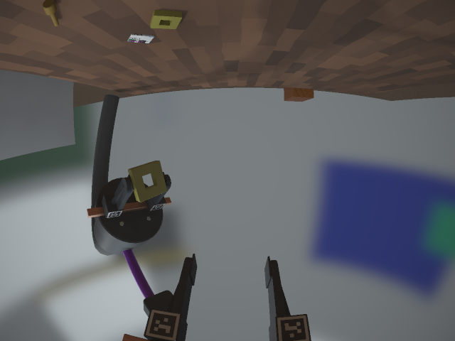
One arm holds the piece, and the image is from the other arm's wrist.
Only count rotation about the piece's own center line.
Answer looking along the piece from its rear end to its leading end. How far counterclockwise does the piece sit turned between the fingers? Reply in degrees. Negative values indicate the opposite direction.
-13
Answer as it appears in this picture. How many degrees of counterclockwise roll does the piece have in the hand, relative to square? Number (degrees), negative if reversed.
13
